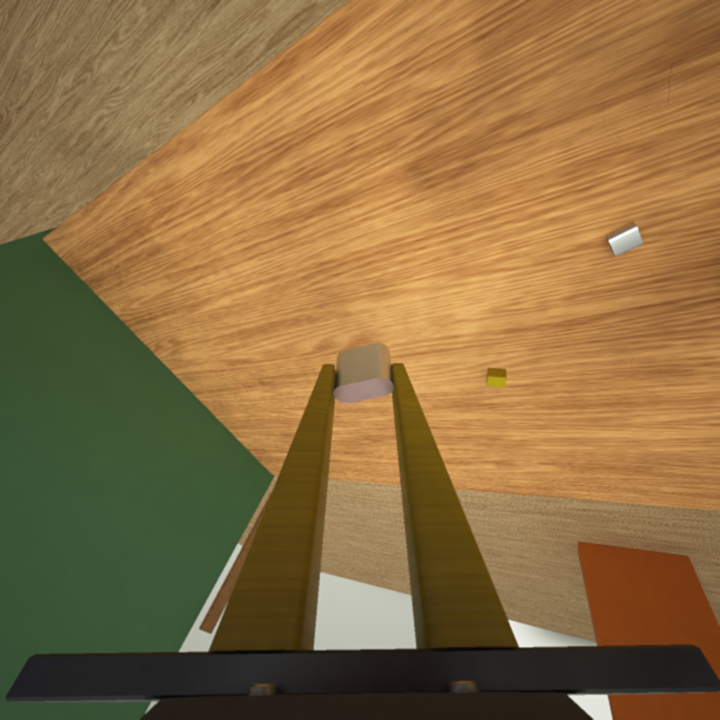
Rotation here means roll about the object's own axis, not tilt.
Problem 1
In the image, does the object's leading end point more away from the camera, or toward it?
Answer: away
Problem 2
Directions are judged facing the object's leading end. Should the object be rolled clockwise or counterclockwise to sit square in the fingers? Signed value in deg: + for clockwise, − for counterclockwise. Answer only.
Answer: -14.8
